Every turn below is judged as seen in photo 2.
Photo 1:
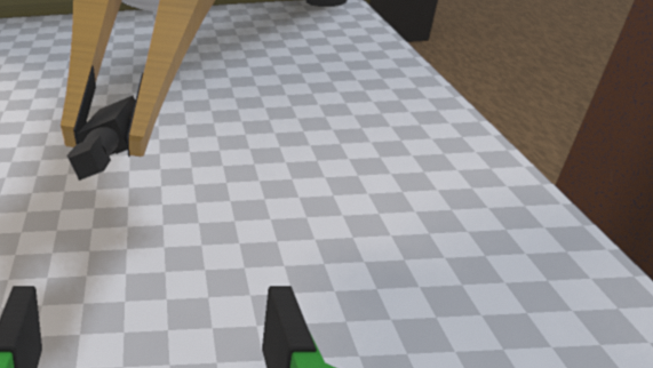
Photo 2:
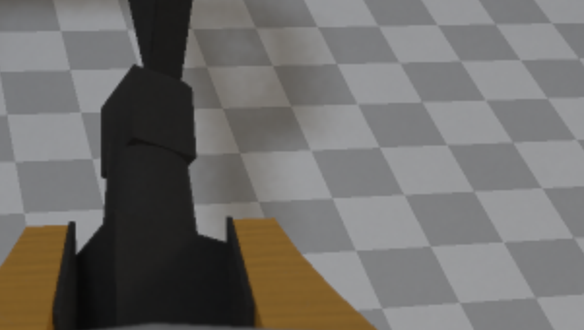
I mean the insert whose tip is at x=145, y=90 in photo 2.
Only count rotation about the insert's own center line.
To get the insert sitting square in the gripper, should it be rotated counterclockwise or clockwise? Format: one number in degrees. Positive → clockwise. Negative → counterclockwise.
-29

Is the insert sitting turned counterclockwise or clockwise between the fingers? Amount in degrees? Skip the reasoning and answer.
clockwise, 29 degrees
